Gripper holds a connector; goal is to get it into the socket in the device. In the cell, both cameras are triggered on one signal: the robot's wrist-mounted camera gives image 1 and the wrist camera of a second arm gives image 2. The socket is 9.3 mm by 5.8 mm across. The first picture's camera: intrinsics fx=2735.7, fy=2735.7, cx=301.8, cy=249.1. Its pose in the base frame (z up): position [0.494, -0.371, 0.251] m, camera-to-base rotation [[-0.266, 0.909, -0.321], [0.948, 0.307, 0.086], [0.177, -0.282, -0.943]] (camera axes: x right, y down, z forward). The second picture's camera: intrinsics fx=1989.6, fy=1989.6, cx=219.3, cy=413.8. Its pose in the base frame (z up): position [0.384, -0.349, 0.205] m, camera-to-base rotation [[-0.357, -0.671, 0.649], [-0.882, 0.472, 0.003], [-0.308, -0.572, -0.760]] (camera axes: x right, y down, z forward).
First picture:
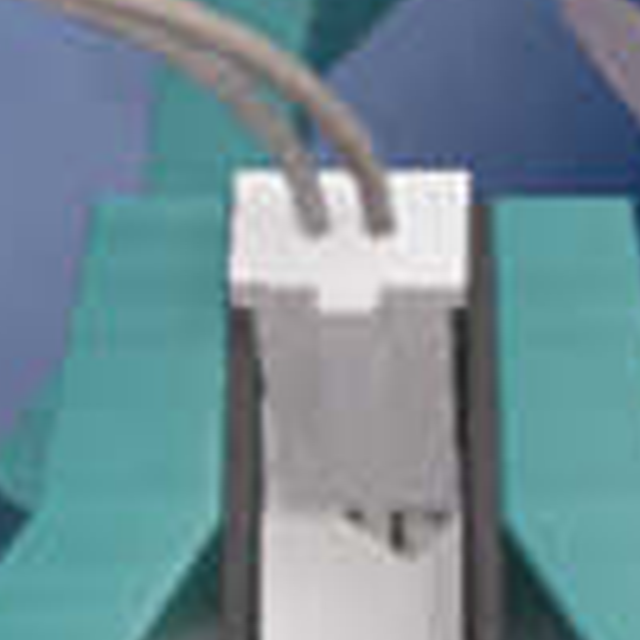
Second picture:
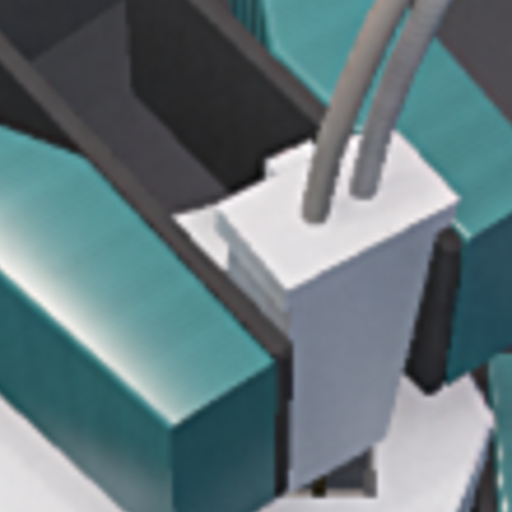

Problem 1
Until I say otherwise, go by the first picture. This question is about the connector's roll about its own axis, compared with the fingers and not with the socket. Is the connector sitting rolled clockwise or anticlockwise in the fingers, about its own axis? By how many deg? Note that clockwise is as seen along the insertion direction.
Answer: Clockwise, 2°
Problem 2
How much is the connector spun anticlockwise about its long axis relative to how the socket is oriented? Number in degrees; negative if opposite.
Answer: 34
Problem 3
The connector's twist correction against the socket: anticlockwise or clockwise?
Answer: The twist correction is clockwise.
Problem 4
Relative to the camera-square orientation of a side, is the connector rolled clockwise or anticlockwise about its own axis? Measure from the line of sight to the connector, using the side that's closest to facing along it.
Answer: Clockwise
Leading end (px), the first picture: (374, 464)
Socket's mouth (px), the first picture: (375, 475)
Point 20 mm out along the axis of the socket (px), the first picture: (372, 285)
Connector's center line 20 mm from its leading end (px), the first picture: (352, 257)
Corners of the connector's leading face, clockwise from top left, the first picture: (291, 417), (461, 419), (459, 512), (285, 510)
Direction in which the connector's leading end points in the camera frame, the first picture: [0.07, 0.54, 0.84]
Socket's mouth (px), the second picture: (296, 456)
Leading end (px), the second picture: (297, 442)
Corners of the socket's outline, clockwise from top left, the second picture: (218, 415), (373, 415), (377, 499), (218, 499)
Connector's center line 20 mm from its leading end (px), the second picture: (333, 234)
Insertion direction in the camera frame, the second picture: [0.00, 0.54, 0.84]
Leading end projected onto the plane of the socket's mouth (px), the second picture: (296, 455)
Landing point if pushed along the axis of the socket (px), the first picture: (374, 477)
